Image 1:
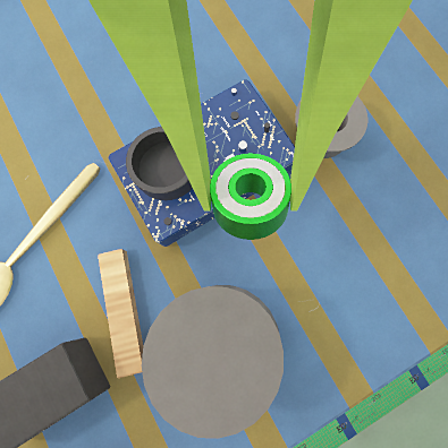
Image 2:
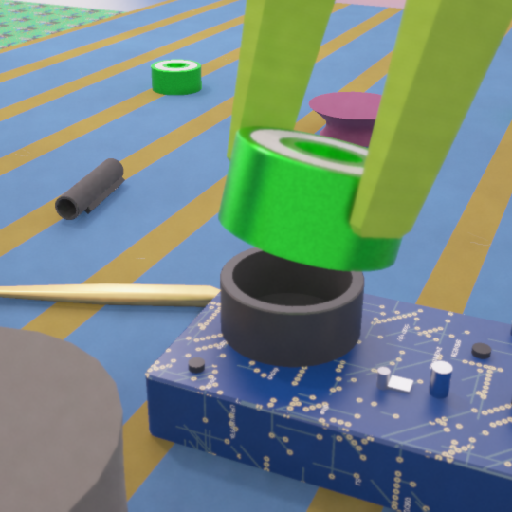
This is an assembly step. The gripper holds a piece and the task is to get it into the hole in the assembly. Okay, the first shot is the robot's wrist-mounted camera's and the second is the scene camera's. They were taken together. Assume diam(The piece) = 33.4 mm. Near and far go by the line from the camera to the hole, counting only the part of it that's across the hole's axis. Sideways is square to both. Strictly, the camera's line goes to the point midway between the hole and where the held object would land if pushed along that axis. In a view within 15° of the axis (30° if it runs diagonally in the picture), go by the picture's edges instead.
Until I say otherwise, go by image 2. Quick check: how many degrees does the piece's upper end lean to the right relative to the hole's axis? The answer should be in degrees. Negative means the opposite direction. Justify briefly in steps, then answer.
Bottom at (307, 234)
10 mm back along its center line: (320, 182)
If it were straight, that would be at (309, 184)
The difference has a component of 11.5 px to the right
At about 5.62 px/mm, that's 11.5 / 5.62 = 2.0 mm
Its upper end leans asin(2.0 / 10) = 12° that way, so its bottom points to the left
Final answer: 12
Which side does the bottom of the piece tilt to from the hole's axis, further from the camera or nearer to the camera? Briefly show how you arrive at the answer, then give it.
If it were straight, the piece would be seen about 64° from end-on
It's seen about 74° from end-on
Its upper end leans 74 - 64 = 10° further from the camera, so its bottom points nearer to the camera
Final answer: Nearer
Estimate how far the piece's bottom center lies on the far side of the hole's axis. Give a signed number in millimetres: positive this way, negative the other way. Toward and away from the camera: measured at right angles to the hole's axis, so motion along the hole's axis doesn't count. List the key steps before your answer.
Image 2: bottom at (307, 234), hole at (292, 274)
Image 1: bottom at (250, 204), hole at (161, 159)
Let g be the gap along the axis, d the offset away from image 2's camera, and s the offset to the right in image 2
s ≈ 3.0 mm
In image 2 it looks 7.4 mm out along the axis: 0.87 g + 0.49 d = 7.4
In image 1 it looks -36.8 mm out along the axis: 0.4 g + 0.87 d + 0.28 s = -36.8
Solving: g = 44.4 mm, d = -63.7 mm
Final answer: -63.7
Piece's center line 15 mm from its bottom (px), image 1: (250, 187)
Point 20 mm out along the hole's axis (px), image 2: (294, 209)
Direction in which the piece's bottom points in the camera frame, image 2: [-0.23, 0.93, 0.28]
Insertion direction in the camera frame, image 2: [-0.01, 0.90, 0.43]
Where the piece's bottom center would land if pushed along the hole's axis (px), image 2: (299, 423)
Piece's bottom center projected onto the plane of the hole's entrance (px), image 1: (250, 223)
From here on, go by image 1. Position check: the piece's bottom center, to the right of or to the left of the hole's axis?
Right
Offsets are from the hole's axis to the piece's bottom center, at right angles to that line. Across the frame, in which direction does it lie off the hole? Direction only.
right
